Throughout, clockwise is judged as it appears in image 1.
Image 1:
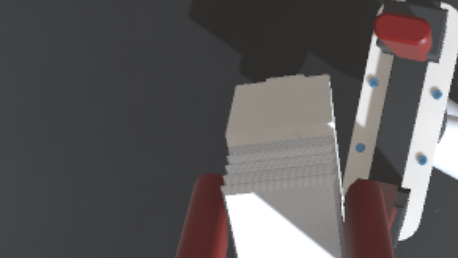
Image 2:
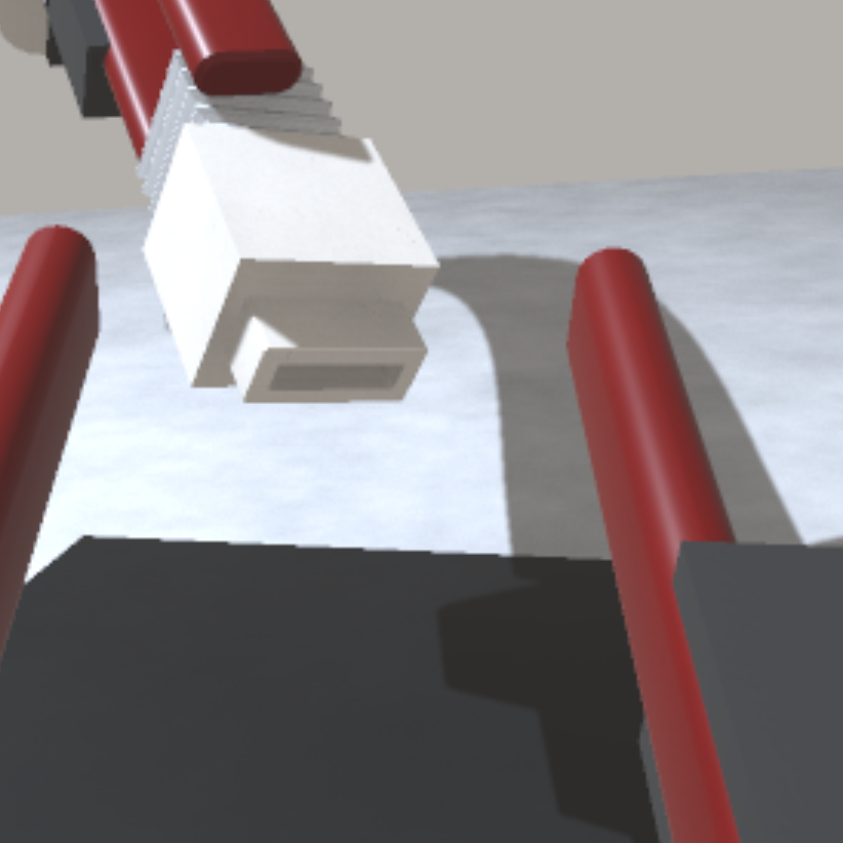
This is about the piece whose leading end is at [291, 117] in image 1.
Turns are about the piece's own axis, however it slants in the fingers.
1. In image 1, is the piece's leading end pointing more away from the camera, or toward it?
away
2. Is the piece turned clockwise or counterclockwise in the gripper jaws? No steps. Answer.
counterclockwise
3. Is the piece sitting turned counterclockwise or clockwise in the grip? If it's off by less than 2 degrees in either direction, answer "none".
counterclockwise
